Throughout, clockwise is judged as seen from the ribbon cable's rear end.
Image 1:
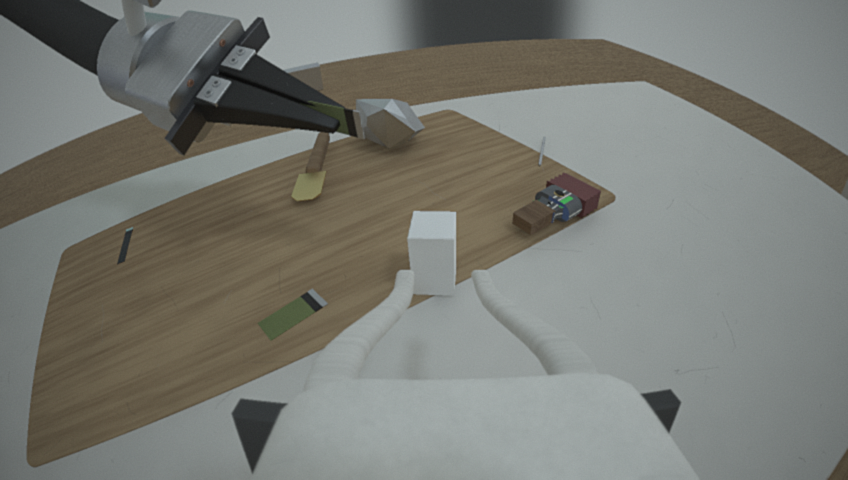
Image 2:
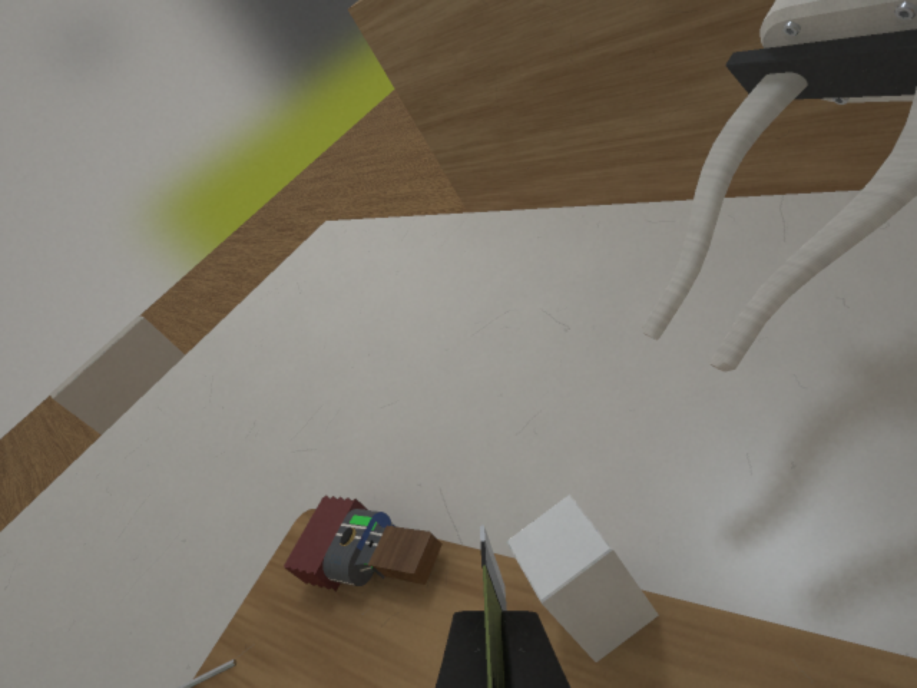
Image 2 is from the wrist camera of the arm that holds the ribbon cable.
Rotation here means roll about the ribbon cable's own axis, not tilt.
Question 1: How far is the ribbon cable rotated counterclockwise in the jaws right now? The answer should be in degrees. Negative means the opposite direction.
15

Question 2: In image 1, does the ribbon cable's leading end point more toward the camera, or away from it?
Toward

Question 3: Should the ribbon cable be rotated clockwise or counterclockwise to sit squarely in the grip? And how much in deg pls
Clockwise, 15 deg
